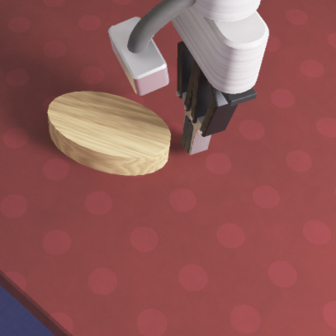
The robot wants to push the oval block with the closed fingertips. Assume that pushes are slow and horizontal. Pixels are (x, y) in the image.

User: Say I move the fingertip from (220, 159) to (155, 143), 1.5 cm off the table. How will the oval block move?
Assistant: It slides along with almost no turn.

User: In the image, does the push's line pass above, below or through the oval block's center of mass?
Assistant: Through it

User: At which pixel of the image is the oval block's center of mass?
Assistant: (108, 132)

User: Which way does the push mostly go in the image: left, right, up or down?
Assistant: left
